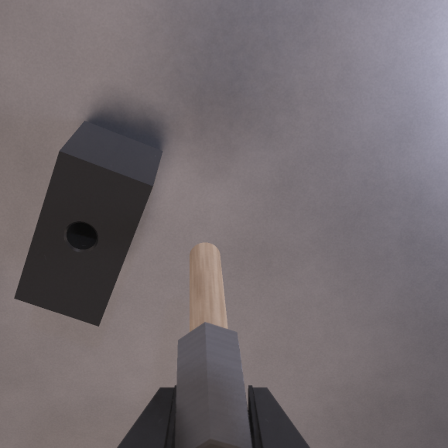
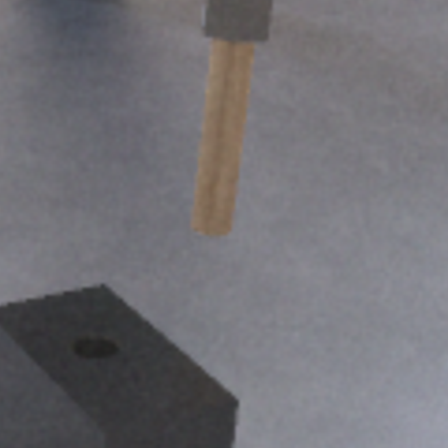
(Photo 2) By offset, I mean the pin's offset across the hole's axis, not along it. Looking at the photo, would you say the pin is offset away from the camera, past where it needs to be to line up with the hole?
Yes
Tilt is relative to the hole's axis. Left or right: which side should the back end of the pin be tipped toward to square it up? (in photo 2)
Left
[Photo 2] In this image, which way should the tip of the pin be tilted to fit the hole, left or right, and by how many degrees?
Right, 1.8 degrees
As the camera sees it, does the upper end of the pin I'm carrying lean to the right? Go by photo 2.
Yes
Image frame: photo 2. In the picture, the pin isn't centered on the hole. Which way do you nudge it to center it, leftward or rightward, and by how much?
Leftward, 23 mm
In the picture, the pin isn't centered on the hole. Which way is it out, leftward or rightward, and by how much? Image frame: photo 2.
Rightward, 23 mm
